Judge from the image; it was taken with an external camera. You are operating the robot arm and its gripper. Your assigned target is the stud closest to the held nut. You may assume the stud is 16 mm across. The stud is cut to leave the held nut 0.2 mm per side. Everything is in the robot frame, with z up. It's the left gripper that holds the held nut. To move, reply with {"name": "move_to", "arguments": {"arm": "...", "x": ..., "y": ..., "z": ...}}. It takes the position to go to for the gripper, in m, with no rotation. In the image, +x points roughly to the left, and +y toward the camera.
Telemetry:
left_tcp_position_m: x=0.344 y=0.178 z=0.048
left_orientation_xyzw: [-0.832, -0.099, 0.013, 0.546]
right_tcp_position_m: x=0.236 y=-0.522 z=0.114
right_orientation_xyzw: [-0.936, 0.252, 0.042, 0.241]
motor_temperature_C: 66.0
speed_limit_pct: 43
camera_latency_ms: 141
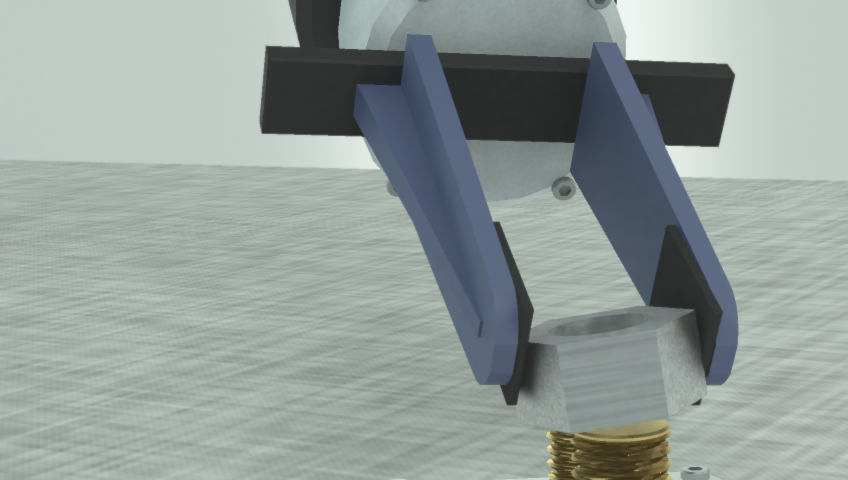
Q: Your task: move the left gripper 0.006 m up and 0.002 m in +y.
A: {"name": "move_to", "arguments": {"arm": "left", "x": 0.344, "y": 0.180, "z": 0.054}}
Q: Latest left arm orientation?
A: [-0.832, -0.099, 0.013, 0.546]
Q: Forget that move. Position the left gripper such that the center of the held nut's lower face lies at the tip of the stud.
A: {"name": "move_to", "arguments": {"arm": "left", "x": 0.343, "y": 0.175, "z": 0.045}}
